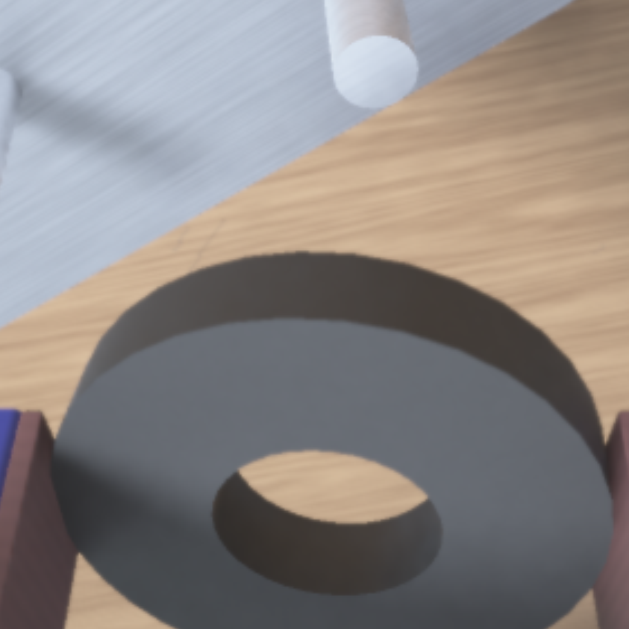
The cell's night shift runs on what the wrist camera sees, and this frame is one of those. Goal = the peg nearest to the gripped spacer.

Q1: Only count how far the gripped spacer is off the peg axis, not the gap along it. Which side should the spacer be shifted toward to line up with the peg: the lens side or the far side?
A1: the lens side

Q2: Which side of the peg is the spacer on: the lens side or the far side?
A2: the far side

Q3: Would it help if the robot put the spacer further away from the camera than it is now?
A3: No

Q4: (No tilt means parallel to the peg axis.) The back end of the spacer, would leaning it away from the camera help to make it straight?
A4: Yes

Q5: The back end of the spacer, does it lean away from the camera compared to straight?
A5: No

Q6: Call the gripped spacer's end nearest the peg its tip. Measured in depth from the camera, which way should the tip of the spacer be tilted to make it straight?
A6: Toward the camera

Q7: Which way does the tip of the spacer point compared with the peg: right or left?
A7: Right

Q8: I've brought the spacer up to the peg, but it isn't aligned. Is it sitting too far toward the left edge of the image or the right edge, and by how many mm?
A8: The left edge, 7.3 mm
